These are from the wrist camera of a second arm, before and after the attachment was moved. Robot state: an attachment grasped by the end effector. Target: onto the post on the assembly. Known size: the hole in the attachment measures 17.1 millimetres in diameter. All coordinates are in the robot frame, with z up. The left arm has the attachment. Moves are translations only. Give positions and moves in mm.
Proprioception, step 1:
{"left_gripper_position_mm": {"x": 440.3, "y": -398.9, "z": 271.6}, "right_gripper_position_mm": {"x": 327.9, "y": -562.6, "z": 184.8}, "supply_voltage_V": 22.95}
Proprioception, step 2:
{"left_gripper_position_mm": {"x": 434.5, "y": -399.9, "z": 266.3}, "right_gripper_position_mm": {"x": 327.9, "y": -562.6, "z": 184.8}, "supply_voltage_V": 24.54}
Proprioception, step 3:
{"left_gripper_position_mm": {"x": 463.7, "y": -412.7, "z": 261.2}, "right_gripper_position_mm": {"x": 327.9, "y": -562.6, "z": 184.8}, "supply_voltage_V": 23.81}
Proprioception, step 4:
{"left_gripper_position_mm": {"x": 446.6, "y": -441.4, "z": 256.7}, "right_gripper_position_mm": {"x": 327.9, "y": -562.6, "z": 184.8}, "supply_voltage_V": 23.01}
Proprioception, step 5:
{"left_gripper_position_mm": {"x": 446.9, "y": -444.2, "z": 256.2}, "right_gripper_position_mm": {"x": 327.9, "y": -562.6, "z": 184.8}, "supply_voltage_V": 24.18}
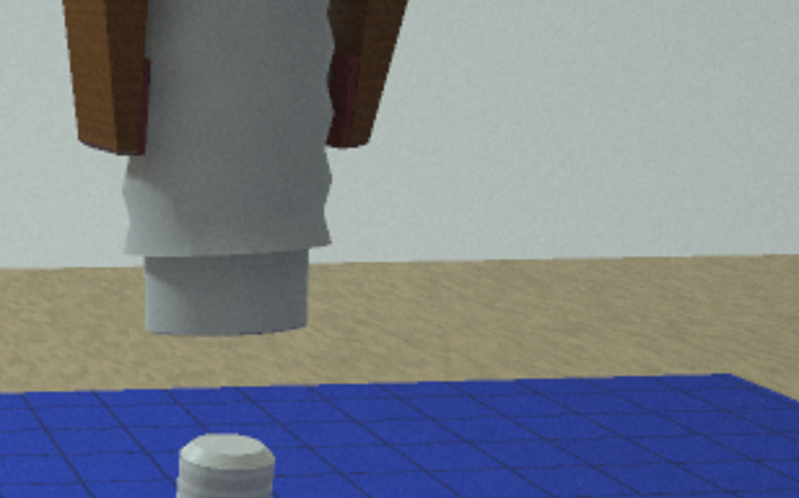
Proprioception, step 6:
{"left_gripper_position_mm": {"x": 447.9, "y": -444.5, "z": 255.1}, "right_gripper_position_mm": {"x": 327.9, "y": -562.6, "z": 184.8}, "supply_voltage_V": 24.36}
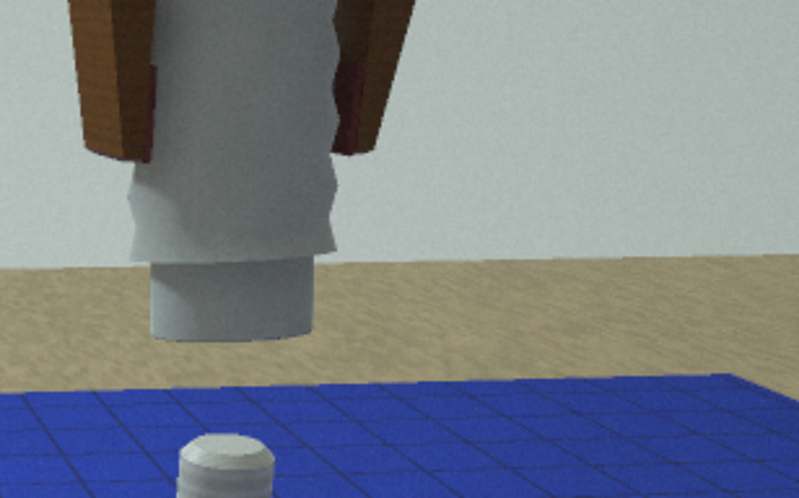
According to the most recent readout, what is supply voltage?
24.36 V
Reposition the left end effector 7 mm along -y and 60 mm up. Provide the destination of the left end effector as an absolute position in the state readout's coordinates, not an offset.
{"x": 447.9, "y": -451.5, "z": 315.1}
